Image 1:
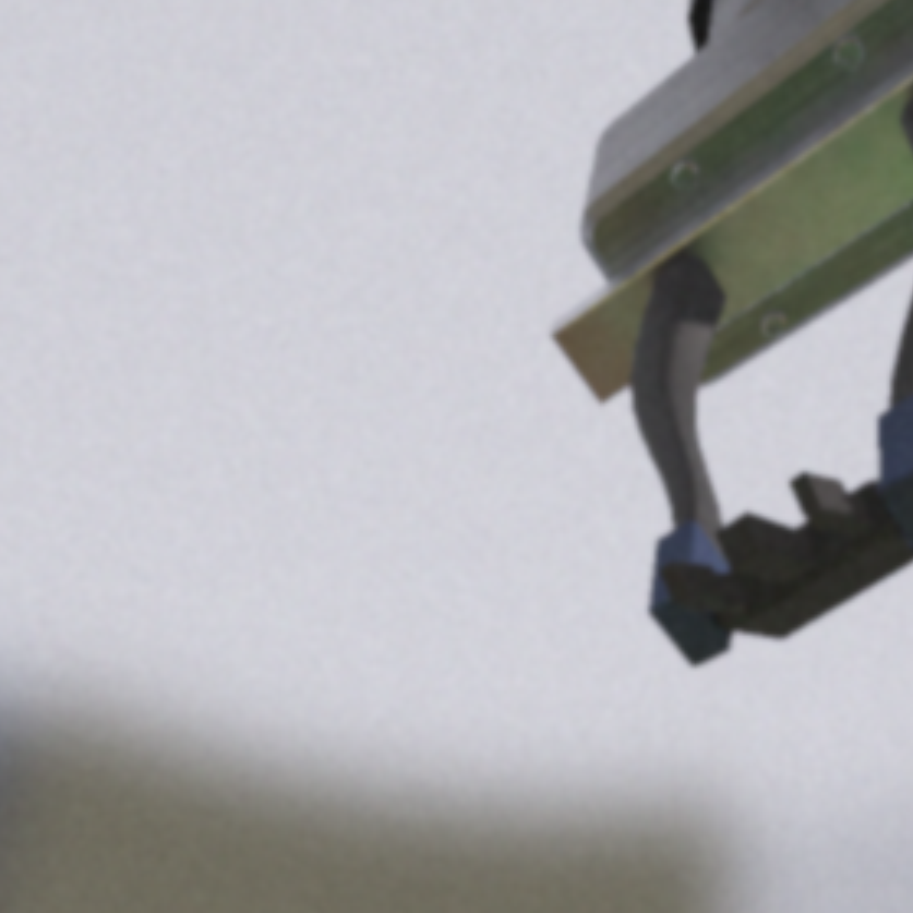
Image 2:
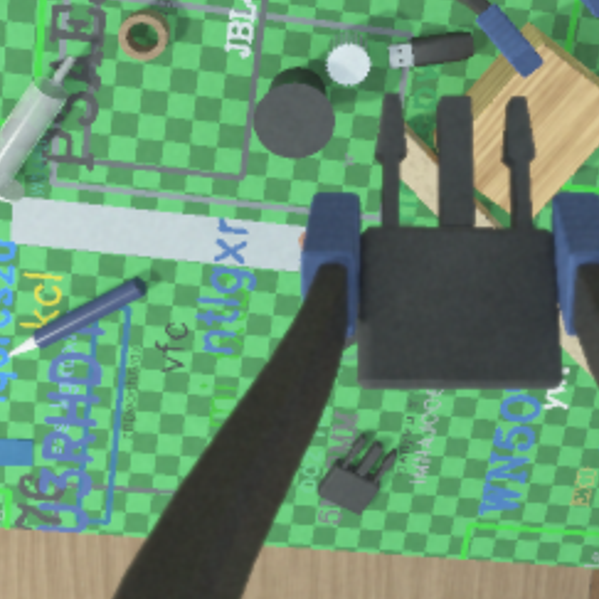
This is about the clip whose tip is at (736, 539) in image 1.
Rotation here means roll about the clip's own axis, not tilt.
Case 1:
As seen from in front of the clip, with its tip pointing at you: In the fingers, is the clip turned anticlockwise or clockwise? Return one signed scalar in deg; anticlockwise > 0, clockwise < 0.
6
